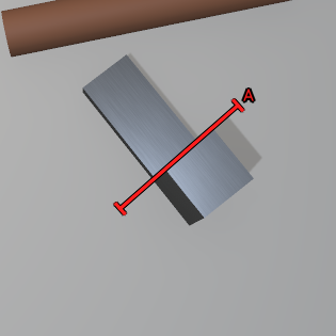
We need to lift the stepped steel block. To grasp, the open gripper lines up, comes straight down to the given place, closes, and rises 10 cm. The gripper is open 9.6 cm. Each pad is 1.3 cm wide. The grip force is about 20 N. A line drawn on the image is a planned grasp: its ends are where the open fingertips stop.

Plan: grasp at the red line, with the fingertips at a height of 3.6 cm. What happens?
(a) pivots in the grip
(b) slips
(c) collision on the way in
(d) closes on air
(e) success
e
